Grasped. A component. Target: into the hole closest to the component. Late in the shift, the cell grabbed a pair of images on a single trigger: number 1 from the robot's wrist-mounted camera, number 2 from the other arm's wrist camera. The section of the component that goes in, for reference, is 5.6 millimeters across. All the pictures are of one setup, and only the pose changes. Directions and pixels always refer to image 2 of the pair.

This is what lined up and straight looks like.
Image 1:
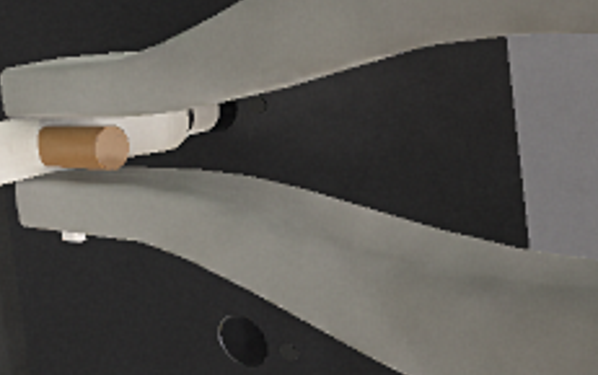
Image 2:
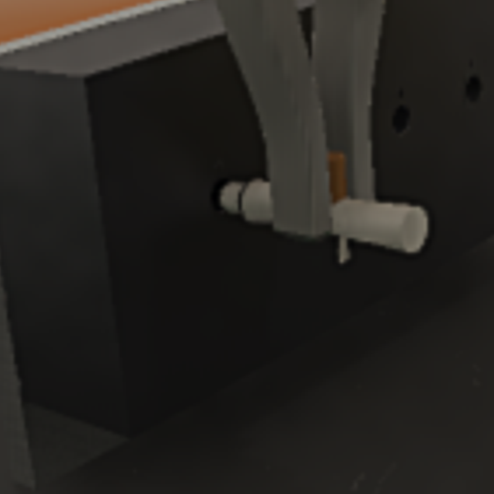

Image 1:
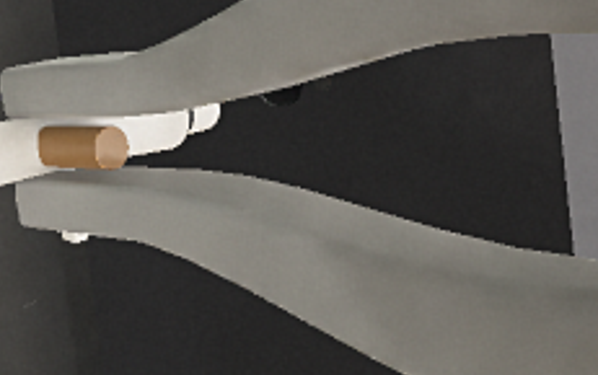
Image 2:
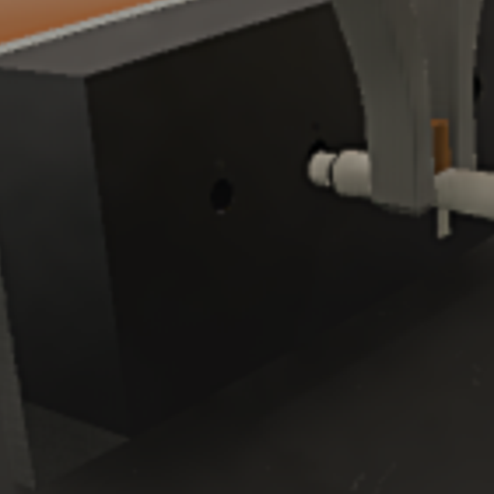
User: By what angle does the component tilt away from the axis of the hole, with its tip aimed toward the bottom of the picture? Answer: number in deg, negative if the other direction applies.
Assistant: 0

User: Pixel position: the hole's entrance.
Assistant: (222, 195)

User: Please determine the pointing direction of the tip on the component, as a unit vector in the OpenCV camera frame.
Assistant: [-0.73, -0.14, 0.67]

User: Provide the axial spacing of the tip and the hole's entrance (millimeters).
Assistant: 25.5
